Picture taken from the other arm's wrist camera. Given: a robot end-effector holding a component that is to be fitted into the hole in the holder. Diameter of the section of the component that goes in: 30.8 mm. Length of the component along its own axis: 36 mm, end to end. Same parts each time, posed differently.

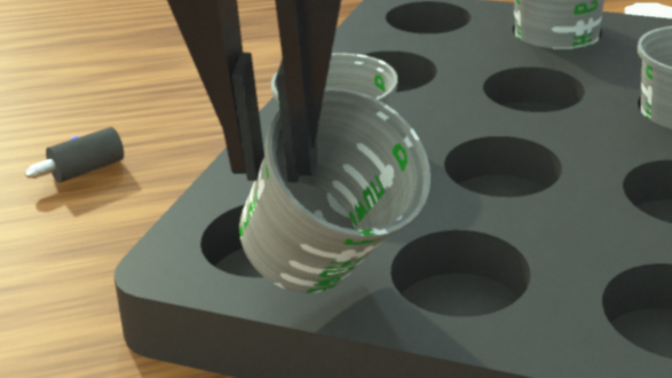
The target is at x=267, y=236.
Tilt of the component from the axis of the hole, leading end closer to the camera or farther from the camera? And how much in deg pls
27° farther

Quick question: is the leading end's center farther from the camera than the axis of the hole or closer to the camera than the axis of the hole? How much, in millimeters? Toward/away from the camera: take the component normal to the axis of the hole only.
17 mm closer

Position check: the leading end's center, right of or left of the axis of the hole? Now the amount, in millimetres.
8 mm right
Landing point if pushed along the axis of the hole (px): x=303, y=271

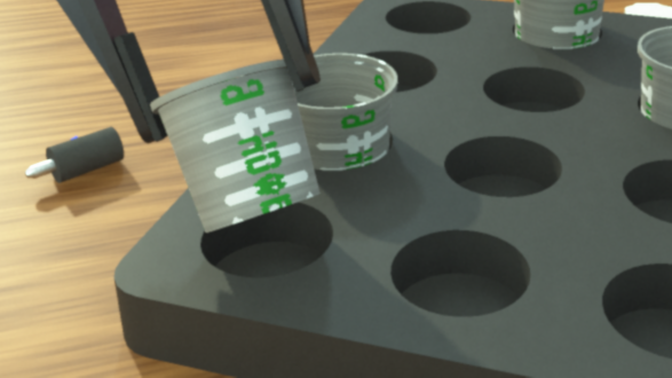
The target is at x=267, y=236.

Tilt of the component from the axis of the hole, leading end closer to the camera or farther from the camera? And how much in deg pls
33° closer

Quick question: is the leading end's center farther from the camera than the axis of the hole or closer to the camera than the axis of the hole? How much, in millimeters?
2 mm closer

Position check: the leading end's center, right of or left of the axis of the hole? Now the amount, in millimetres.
1 mm left
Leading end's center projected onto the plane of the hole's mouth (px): x=265, y=241
